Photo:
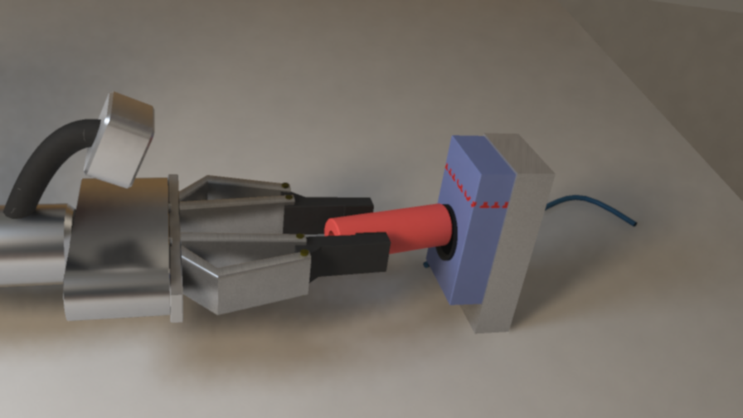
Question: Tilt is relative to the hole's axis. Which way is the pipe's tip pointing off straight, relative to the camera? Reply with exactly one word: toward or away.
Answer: away
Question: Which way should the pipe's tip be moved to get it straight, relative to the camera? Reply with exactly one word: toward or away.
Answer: toward
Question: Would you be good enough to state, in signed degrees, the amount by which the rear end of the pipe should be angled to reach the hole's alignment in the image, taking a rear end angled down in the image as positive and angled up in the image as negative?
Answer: -7°
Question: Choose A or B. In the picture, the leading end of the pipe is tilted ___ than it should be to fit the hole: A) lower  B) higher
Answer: B
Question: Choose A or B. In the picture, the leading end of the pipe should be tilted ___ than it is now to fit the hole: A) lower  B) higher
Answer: A
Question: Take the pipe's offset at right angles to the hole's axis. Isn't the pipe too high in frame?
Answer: Yes
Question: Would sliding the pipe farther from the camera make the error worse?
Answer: No
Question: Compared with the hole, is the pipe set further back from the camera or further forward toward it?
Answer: Further forward
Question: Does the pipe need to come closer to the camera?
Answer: No.
